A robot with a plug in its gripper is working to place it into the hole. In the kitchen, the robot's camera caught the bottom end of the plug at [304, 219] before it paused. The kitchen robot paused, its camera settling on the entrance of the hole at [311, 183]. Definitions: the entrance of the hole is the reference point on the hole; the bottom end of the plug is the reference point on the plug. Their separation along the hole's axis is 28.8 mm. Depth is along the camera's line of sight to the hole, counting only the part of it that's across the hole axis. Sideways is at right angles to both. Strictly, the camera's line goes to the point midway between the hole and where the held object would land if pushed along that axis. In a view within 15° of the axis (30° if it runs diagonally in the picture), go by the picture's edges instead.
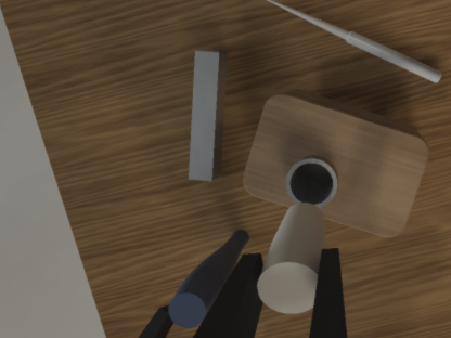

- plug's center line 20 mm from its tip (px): [298, 250]
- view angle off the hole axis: 18°
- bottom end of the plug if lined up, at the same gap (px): [302, 203]
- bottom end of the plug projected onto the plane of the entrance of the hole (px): [313, 197]

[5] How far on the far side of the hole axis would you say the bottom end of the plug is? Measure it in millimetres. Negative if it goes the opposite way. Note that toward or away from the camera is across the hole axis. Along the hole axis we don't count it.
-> 6.0

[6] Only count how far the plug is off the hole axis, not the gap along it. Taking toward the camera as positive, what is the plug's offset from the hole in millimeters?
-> -6.0 mm

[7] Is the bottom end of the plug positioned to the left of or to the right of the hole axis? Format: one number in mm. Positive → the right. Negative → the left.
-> 3.5

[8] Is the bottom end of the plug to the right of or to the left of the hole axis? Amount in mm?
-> right, 3.5 mm

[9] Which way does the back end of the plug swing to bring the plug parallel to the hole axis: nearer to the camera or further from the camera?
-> nearer

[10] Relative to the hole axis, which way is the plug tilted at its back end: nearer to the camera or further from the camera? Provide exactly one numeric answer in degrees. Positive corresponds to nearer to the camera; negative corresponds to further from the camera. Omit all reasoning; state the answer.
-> -13

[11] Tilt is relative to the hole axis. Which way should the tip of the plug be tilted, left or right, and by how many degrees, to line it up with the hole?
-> Right, 7 degrees
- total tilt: 14°
